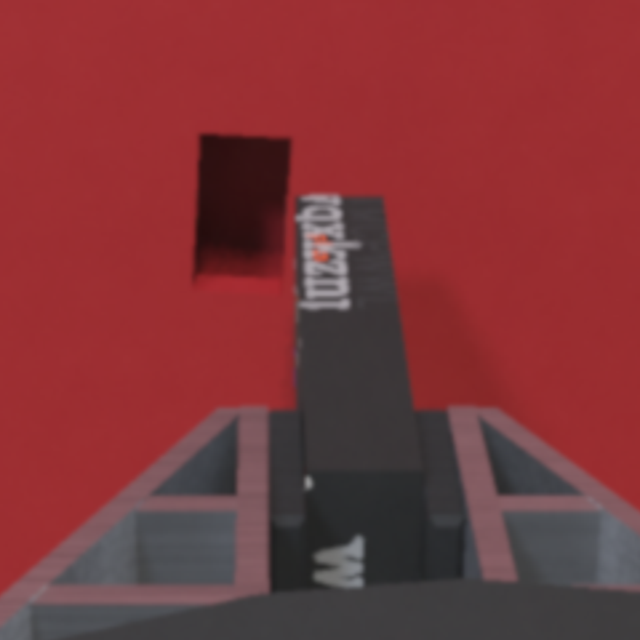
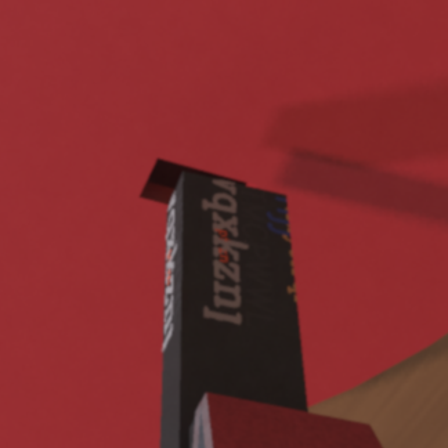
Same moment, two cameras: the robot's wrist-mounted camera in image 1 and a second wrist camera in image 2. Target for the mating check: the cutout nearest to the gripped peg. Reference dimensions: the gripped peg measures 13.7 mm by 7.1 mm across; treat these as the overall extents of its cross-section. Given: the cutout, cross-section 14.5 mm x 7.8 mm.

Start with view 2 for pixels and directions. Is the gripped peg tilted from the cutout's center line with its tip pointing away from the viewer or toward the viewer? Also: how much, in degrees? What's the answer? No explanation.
0.0°

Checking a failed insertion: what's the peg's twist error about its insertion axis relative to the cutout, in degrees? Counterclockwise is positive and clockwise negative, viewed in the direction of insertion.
3.3°

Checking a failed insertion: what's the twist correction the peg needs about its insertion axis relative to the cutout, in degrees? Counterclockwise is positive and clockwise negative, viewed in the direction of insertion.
-3.3°

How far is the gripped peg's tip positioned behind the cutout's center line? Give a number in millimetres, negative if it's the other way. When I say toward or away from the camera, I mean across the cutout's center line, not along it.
-7.1

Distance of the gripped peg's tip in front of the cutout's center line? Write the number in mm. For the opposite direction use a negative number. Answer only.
+7.1
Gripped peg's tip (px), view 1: [337, 274]
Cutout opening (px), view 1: [241, 215]
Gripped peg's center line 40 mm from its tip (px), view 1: [359, 526]
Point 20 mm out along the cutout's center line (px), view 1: [239, 314]
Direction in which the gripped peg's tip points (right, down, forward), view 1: [0.00, -0.42, 0.91]
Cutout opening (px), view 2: [197, 191]
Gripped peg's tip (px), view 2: [226, 202]
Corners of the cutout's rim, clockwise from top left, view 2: [157, 157], [256, 185], [235, 223], [138, 197]
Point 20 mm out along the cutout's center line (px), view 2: [197, 308]
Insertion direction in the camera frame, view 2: [0.00, -0.53, 0.85]
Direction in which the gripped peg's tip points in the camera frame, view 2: [0.00, -0.53, 0.85]
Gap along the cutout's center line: 9.3 mm
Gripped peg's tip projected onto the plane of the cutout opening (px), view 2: [224, 152]
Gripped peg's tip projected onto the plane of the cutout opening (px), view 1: [334, 230]

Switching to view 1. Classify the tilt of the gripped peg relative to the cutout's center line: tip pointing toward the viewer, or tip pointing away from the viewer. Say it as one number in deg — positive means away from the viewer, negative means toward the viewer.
0.0

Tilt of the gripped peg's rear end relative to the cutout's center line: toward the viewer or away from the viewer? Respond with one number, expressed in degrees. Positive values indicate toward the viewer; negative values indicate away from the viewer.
0.0
